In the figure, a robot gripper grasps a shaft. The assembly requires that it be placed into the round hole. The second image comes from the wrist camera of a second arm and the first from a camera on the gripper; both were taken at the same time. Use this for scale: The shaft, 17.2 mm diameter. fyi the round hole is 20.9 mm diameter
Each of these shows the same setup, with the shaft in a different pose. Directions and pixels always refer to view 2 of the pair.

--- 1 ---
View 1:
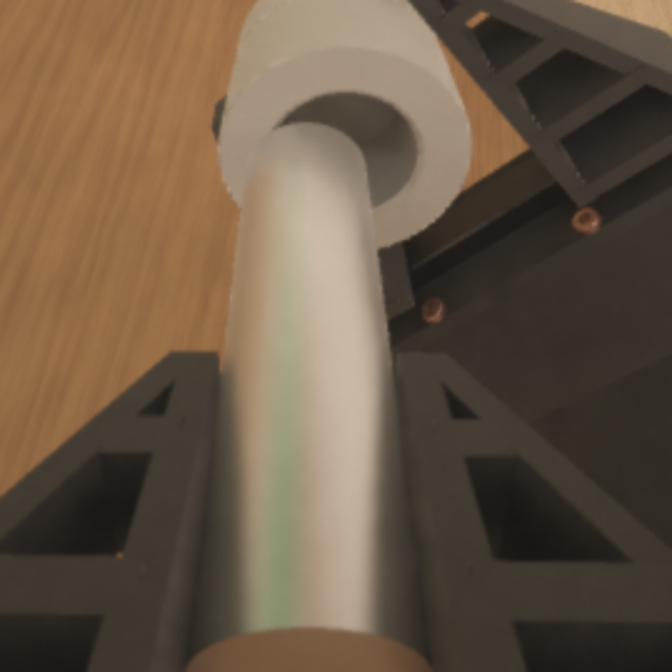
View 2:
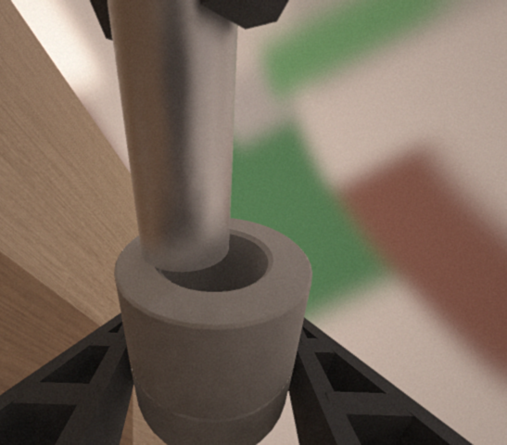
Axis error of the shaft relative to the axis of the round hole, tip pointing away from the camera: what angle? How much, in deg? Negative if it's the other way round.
+1

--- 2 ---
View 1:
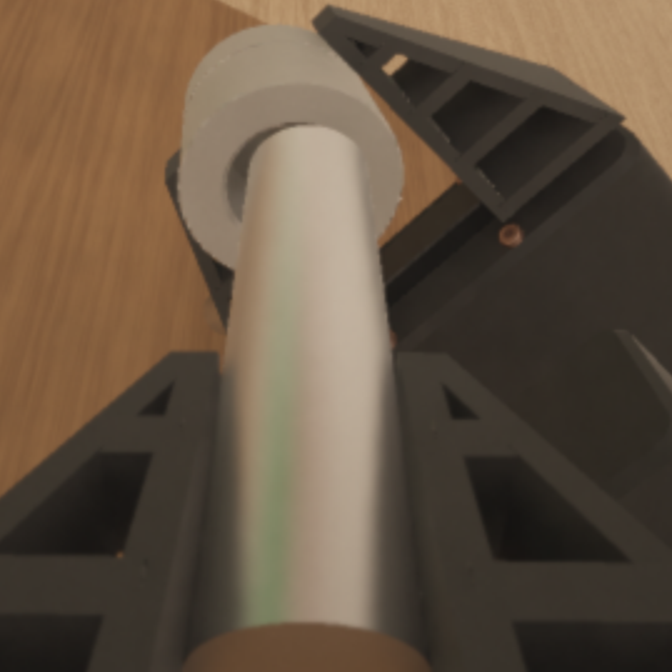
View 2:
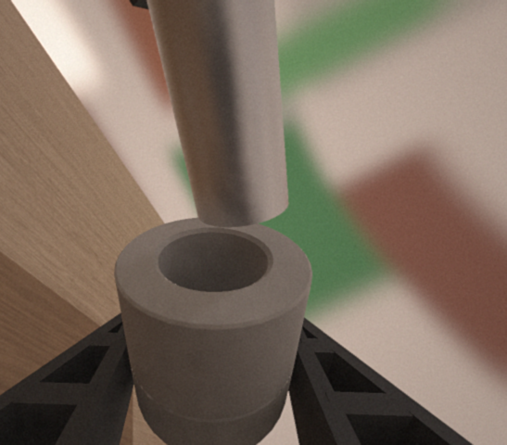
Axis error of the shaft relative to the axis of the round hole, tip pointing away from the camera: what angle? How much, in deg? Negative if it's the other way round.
+1

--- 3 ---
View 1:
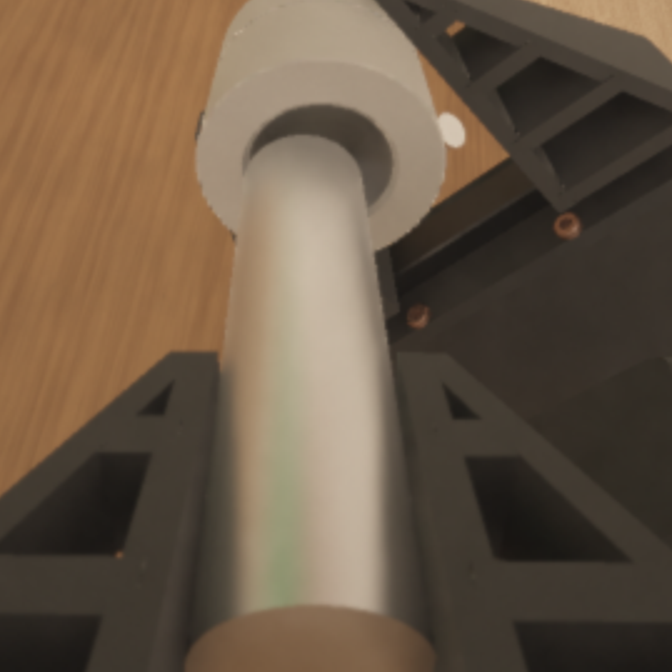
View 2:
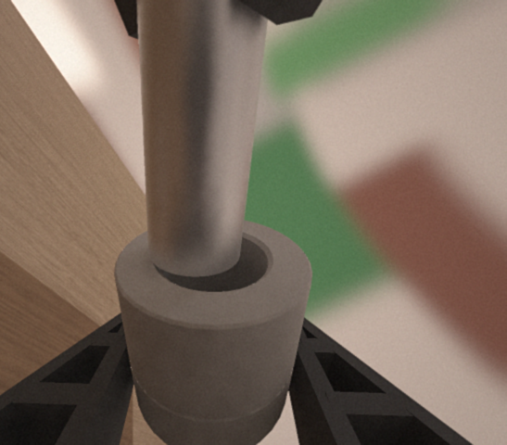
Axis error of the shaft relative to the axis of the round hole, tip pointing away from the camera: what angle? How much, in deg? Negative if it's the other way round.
-1

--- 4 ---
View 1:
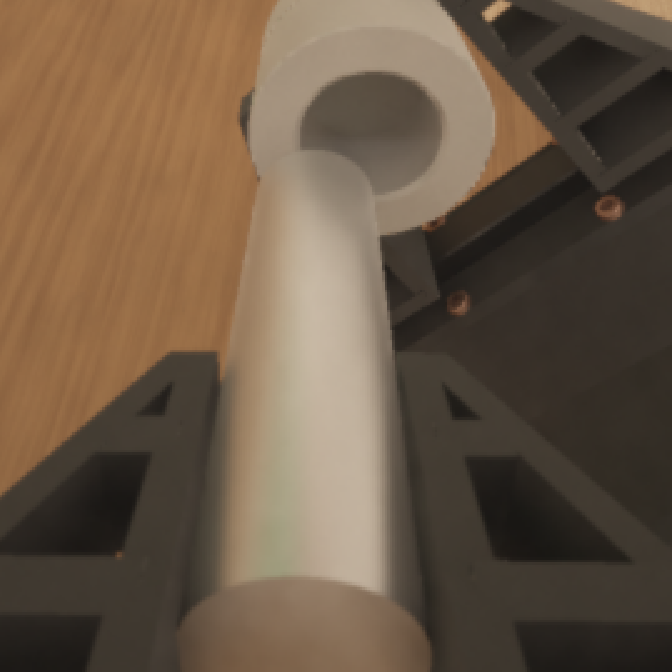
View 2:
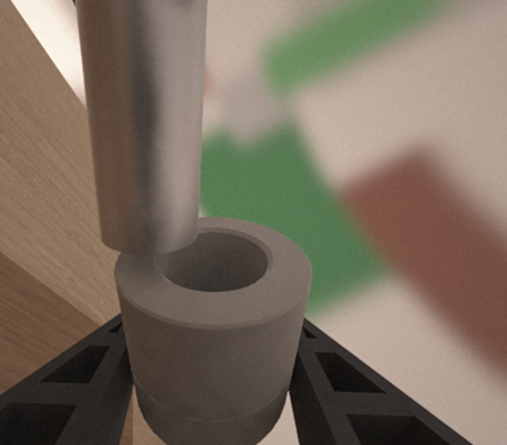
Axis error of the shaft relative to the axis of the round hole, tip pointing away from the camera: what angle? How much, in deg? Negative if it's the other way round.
-3
